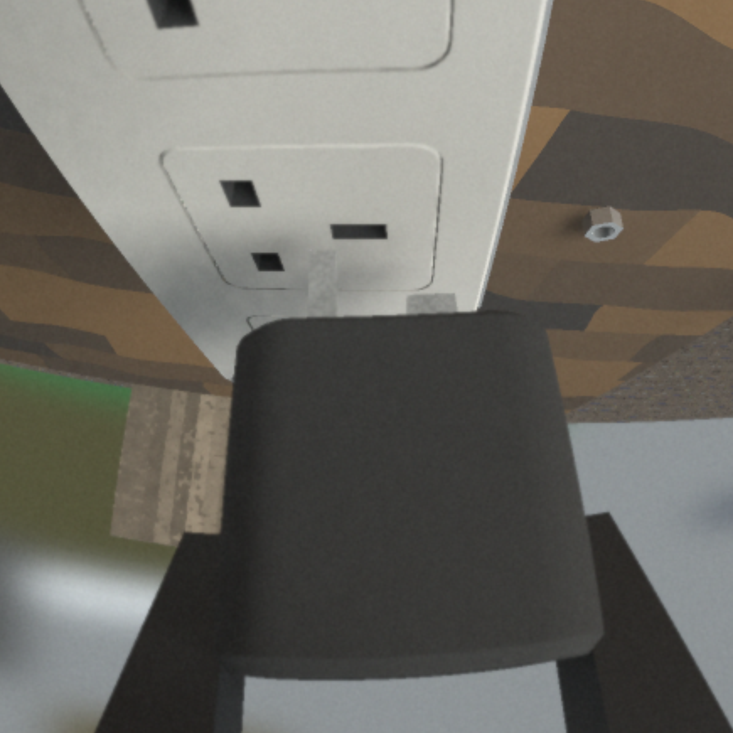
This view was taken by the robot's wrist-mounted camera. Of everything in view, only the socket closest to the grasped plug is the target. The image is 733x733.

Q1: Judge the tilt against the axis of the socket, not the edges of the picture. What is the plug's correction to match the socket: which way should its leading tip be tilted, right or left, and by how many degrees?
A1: Right, 3 degrees

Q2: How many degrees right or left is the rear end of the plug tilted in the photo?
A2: 3° right.

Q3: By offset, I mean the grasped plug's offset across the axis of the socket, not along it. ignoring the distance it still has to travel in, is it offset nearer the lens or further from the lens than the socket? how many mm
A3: further from the lens, 7.9 mm

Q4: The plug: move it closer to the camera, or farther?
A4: Closer

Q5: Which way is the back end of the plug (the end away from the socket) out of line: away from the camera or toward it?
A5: Toward it

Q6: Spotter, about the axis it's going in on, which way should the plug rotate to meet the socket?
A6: Counterclockwise

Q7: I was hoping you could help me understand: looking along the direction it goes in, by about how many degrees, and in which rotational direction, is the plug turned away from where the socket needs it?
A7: 3° clockwise

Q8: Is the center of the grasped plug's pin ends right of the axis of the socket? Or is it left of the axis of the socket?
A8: Right

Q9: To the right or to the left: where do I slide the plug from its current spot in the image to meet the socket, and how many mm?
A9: To the left, 12.4 mm
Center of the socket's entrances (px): [312, 231]
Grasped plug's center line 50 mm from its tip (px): [401, 609]
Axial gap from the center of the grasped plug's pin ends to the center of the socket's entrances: 8.0 mm
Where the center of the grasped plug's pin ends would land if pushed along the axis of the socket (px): [385, 258]
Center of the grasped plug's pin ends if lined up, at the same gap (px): [308, 276]
